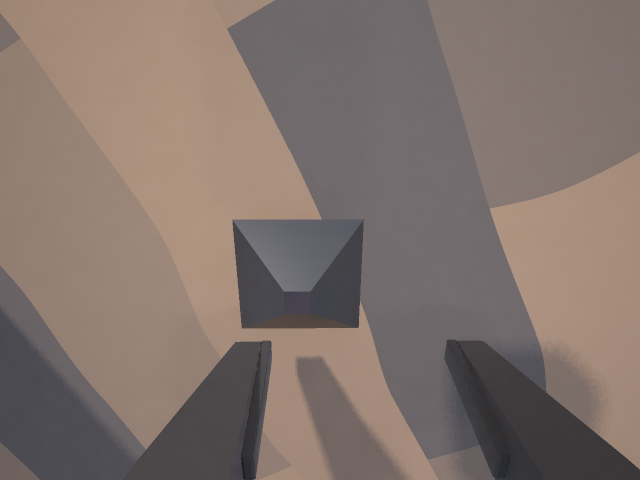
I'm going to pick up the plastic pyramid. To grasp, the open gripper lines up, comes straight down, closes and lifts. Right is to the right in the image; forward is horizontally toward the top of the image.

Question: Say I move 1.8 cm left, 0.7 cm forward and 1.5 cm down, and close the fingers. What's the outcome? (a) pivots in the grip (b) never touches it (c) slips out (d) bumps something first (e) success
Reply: c

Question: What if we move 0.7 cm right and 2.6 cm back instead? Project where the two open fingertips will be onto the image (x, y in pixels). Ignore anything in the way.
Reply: (302, 428) and (458, 427)
